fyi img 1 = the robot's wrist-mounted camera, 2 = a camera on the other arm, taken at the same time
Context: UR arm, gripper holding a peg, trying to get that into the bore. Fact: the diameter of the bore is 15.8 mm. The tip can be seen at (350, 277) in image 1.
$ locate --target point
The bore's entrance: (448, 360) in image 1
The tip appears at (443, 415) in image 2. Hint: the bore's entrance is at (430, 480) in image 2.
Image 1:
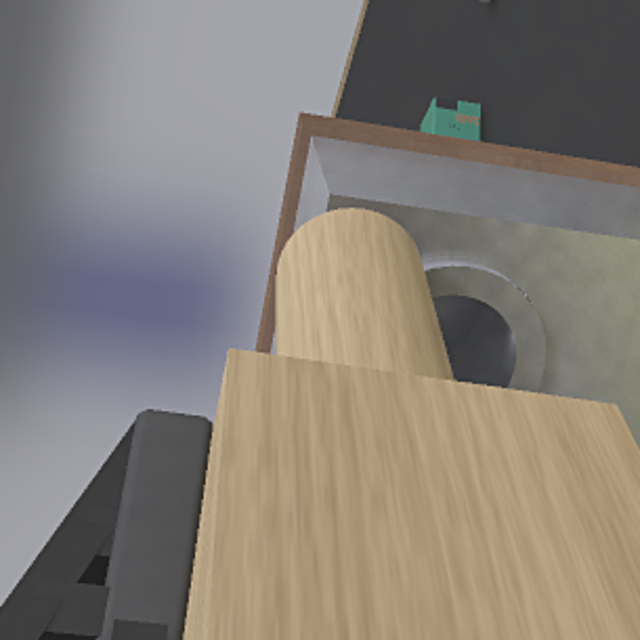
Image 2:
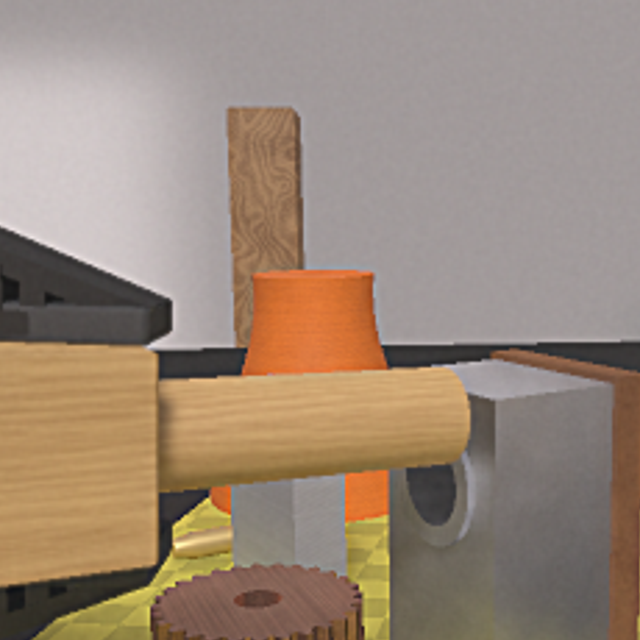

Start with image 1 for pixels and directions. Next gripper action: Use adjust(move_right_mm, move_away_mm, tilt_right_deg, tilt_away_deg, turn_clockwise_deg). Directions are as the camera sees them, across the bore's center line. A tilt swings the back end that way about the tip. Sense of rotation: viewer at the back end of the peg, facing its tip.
adjust(7.0, 15.0, 3, -1, 0)
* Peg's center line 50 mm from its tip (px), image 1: (386, 539)
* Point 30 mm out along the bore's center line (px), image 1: (504, 492)
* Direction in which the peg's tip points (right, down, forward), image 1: [-0.15, -0.31, 0.94]
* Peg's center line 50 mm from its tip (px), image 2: (134, 438)
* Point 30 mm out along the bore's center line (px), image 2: (270, 509)
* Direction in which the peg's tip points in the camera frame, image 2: [0.86, -0.04, 0.50]
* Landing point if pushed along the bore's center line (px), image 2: (461, 412)
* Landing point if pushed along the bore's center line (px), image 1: (346, 266)
